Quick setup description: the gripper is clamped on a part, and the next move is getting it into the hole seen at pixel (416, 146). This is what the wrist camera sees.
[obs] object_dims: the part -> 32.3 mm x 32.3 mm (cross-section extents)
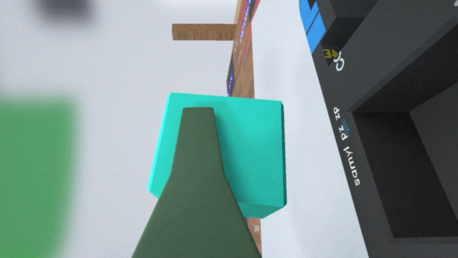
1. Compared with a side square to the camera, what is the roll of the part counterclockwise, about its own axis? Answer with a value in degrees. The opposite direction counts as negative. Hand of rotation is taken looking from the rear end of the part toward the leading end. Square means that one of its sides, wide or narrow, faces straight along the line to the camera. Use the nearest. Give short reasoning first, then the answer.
Across its leading end, its midline runs from (274, 126) to (275, 210)
Square to the camera, that would run from (276, 122) to (272, 210)
So it's rolled about 18° counterclockwise
Final answer: 18
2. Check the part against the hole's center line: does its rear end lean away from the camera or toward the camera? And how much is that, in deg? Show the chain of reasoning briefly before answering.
If it were straight, the part would be seen about 73° from end-on
It's seen about 79° from end-on
Its rear end leans 79 - 73 = 6° away from the camera, so its leading end points toward the camera
Final answer: away, 6°
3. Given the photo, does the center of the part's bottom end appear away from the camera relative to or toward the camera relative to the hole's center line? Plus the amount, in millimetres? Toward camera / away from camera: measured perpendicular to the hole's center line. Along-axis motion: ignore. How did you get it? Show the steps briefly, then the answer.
Leading end at (274, 164), hole at (416, 146)
Gap along the axis ≈ 16.9 mm
Pushed straight in, it lands at (322, 164)
Its miss has a component of 88.8 px away from the camera
Scale that way ≈ 2.32 px/mm
Offset = 88.8 / 2.32 = 38.3 mm
Final answer: away, 38.3 mm
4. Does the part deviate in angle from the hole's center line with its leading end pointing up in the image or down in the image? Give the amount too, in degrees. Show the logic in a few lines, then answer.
Leading end at (274, 164)
30 mm back along its center line: (189, 156)
If it were straight, that would be at (187, 166)
The difference has a component of 10.1 px up in the image
At about 2.91 px/mm, that's 10.1 / 2.91 = 3.5 mm
Its rear end leans asin(3.5 / 30) = 7° that way, so its leading end points down in the image
Final answer: down, 7°
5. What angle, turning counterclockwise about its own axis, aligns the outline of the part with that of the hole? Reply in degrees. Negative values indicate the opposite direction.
0
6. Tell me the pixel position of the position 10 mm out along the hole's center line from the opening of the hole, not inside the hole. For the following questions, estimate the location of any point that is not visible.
(367, 147)
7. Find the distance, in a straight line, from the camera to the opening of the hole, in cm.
6.5 cm
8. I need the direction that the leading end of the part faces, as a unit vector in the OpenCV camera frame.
[0.99, 0.09, -0.08]
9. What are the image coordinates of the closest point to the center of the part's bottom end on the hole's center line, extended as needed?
(333, 148)
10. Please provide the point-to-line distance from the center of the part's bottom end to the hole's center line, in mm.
38.4 mm
